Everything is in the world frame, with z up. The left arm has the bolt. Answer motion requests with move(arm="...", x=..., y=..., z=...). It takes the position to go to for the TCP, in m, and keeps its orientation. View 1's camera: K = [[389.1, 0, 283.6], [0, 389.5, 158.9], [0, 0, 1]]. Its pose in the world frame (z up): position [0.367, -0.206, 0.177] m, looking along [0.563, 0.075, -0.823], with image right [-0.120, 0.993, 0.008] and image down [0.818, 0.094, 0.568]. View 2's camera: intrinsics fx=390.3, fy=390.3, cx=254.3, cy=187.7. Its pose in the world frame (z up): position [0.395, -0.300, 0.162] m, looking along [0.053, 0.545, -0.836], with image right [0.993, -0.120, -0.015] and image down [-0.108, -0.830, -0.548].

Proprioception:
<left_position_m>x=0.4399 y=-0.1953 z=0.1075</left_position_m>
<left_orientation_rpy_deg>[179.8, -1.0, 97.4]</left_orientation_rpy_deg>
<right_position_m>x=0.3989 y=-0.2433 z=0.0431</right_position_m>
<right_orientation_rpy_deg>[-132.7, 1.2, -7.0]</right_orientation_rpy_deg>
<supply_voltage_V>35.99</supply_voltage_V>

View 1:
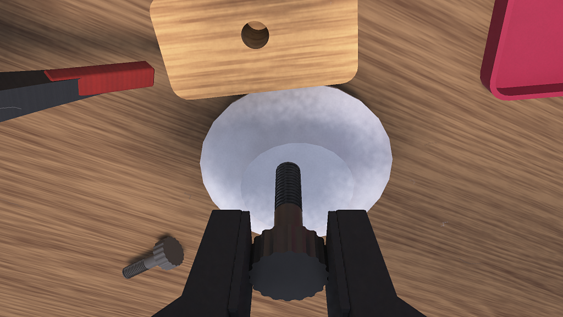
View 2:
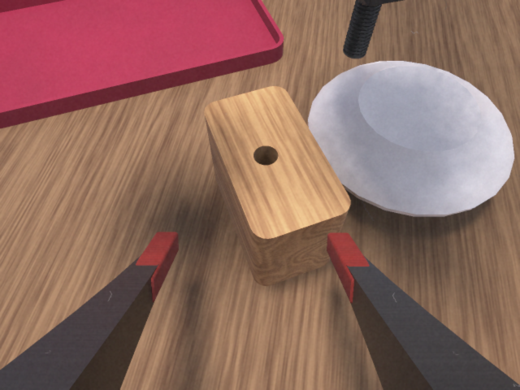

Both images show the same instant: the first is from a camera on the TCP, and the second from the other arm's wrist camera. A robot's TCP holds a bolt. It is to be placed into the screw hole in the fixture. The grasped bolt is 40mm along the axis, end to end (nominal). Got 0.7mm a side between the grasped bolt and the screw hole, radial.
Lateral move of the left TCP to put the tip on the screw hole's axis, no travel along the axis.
move(arm="left", x=0.4085, y=-0.2099, z=0.1075)
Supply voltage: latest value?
35.99 V
